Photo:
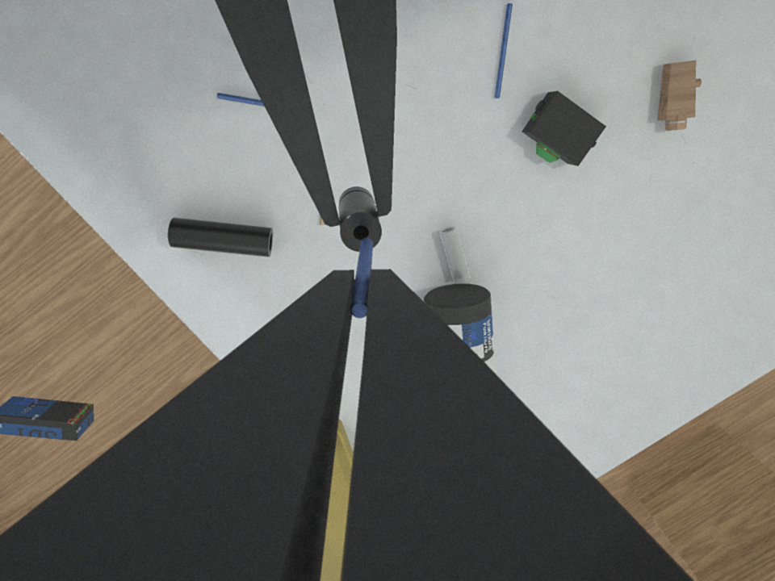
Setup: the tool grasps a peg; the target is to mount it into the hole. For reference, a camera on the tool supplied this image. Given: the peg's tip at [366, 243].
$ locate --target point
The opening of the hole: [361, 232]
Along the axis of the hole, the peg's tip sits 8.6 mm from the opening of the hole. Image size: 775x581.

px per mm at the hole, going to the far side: 2.6
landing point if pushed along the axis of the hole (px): [365, 235]
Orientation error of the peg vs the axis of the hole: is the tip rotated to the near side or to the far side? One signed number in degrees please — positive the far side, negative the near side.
8
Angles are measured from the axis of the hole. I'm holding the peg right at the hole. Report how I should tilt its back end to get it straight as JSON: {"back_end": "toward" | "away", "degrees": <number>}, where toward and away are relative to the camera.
{"back_end": "away", "degrees": 8}
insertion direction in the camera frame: [-0.10, -0.42, 0.90]
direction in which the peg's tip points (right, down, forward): [-0.02, -0.31, 0.95]
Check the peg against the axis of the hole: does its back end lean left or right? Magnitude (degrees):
4° left
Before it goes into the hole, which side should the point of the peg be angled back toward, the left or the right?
It should be angled back toward the left.
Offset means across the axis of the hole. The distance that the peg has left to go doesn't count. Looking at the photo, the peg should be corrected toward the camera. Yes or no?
Yes
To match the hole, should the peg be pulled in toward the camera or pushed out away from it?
Pulled in
